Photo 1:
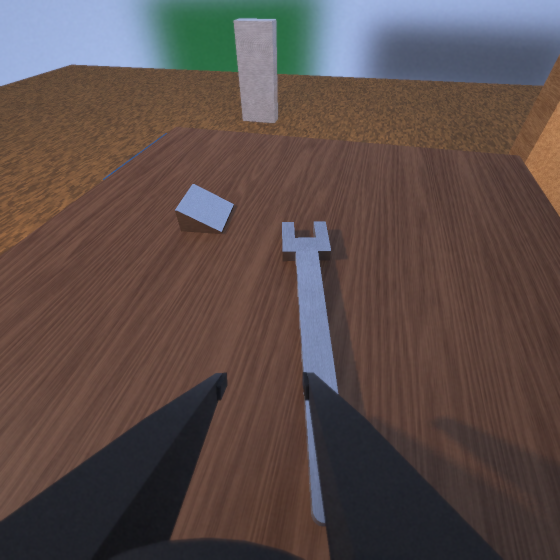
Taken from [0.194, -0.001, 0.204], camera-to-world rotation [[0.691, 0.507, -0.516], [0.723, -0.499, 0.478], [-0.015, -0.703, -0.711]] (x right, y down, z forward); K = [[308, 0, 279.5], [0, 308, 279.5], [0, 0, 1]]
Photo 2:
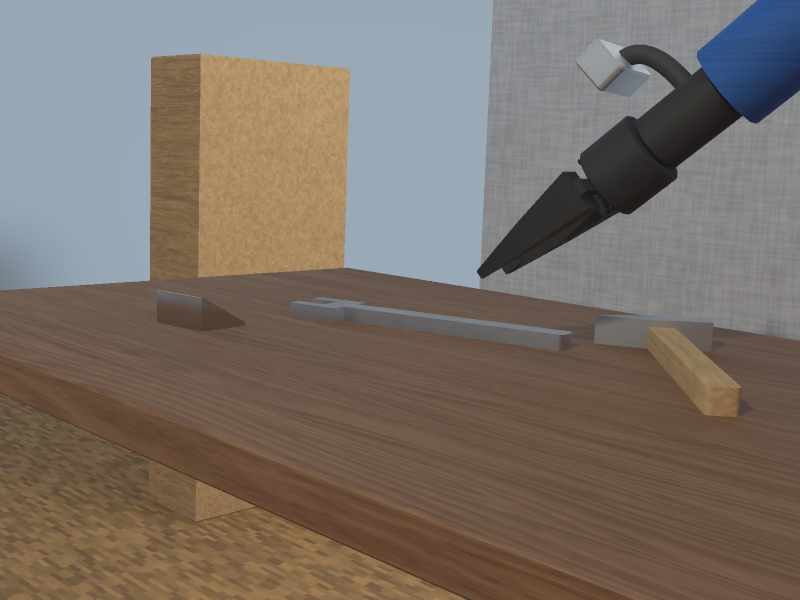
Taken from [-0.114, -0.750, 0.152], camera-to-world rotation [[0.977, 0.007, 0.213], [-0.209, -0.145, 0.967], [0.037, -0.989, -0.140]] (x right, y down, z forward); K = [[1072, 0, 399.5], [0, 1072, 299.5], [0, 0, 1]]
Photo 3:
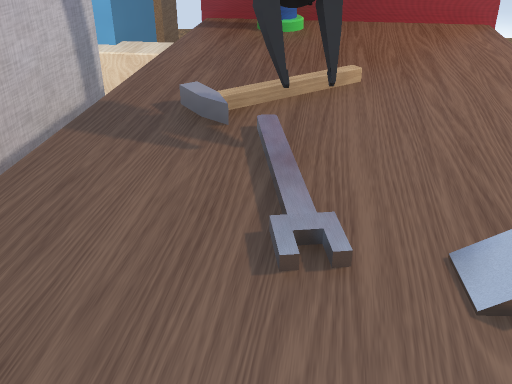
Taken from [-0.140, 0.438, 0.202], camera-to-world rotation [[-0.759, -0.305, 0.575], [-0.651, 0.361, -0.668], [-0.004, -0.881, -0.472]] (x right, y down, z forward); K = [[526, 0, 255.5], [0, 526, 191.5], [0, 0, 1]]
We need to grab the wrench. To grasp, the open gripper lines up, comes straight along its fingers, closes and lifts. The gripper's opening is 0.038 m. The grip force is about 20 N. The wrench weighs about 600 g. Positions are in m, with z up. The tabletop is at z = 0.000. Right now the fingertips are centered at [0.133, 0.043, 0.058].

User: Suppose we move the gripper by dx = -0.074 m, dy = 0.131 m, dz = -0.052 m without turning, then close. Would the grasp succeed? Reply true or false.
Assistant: false

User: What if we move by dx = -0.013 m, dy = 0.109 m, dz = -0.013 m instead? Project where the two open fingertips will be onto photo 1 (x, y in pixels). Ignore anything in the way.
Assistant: [339, 277] and [392, 277]
